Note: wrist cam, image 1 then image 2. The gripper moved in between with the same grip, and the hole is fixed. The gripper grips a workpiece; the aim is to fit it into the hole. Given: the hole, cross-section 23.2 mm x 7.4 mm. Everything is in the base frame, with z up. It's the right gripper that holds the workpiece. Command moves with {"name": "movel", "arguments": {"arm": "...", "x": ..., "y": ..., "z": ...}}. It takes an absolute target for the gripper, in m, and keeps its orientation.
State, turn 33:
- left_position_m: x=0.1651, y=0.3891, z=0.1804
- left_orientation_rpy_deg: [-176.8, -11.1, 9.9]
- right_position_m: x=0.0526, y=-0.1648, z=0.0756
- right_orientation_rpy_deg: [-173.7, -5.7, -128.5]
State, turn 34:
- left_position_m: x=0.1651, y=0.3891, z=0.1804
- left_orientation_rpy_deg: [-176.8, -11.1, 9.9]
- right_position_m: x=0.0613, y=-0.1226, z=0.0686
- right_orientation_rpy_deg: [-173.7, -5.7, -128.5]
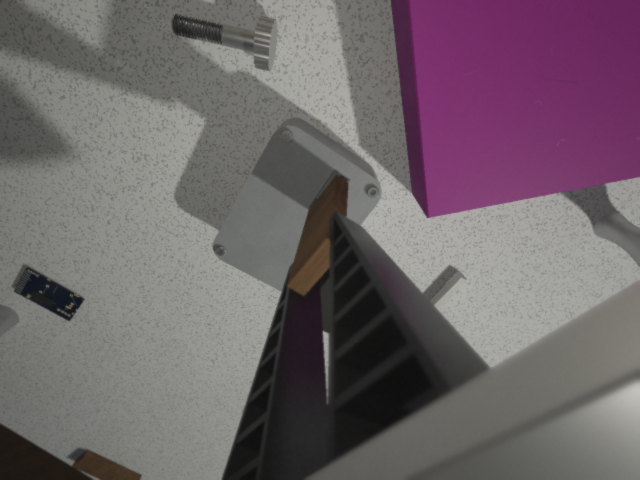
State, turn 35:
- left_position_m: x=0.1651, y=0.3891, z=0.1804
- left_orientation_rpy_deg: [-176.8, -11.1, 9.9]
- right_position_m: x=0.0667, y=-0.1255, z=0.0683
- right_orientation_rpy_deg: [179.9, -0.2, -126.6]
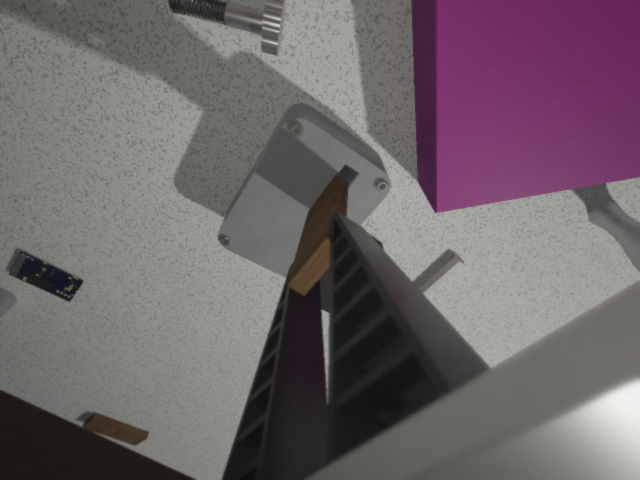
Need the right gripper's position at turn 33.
x=0.0526, y=-0.1648, z=0.0756

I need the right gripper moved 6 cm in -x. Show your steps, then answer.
Now at x=0.0667, y=-0.1255, z=0.0683
Move by x=-0.0600, y=0.0000, z=0.0000
x: 0.0667 - 0.0600 = 0.0067
y: -0.1255 + 0.0000 = -0.1255
z: 0.0683 + 0.0000 = 0.0683
Final answer: {"name": "movel", "arguments": {"arm": "right", "x": 0.0067, "y": -0.1255, "z": 0.0683}}
